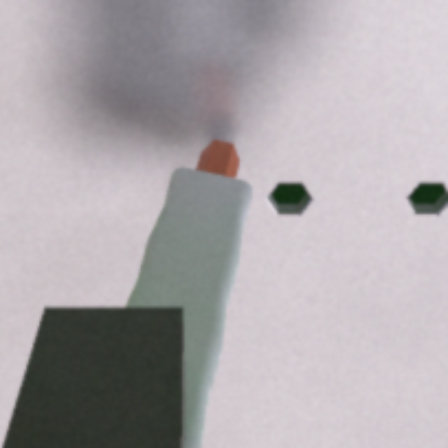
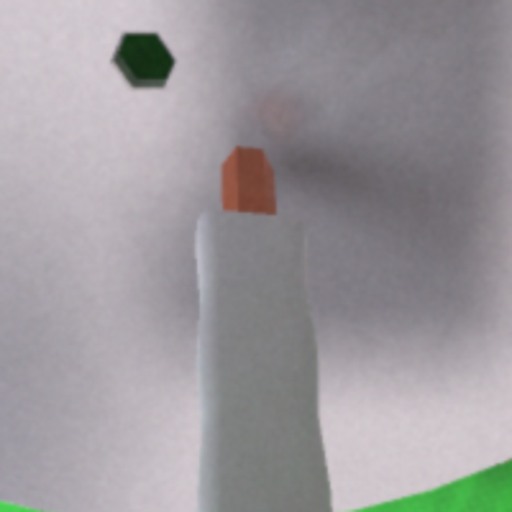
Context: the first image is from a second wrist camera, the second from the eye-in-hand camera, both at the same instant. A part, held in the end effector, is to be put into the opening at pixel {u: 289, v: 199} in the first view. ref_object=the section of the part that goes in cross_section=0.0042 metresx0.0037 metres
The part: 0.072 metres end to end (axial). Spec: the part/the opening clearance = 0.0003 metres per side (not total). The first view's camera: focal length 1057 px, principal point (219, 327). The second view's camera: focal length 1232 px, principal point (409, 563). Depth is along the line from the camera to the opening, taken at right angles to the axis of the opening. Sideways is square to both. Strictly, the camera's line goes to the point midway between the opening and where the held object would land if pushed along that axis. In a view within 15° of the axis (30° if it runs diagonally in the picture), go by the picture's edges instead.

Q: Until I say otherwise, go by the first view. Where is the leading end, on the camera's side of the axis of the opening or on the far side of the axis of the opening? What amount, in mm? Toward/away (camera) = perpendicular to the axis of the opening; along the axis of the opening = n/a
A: 8 mm to the camera's side

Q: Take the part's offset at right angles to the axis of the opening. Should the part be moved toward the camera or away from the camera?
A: away from the camera

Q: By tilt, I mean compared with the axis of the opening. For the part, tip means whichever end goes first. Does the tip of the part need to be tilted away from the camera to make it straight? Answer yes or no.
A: no

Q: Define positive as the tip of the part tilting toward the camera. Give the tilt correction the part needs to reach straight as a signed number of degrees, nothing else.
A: 9.6

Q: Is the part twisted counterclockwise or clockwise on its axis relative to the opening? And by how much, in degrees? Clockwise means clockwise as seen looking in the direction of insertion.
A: 10.0° clockwise

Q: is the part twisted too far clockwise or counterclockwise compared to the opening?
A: clockwise

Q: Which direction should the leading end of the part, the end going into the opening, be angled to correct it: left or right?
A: left
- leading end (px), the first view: (220, 156)
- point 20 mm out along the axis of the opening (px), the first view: (299, 314)
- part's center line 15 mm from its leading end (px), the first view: (203, 218)
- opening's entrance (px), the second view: (144, 62)
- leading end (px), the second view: (247, 166)
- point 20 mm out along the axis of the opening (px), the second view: (95, 169)
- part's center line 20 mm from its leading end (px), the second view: (255, 326)
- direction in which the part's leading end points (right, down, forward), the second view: [-0.11, -0.77, 0.63]
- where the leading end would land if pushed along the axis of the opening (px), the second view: (250, 153)
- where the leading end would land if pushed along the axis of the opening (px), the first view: (220, 143)

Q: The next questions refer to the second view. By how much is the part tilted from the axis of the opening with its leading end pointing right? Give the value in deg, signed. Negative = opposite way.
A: -9.5

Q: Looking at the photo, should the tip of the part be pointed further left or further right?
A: It should be pointed further right.
